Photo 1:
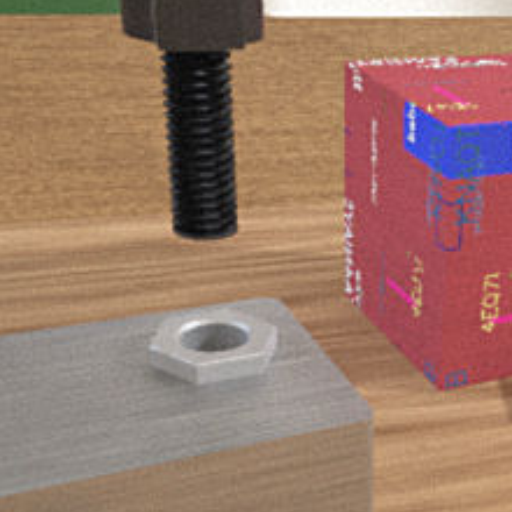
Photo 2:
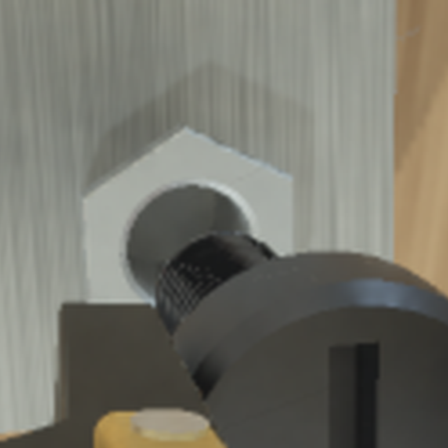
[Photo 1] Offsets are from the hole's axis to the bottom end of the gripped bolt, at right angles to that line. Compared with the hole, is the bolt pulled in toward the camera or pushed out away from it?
Pulled in

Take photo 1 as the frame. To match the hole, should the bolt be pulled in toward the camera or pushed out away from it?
Pushed out

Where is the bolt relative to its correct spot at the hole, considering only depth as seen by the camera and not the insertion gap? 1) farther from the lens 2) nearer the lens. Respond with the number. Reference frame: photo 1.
2
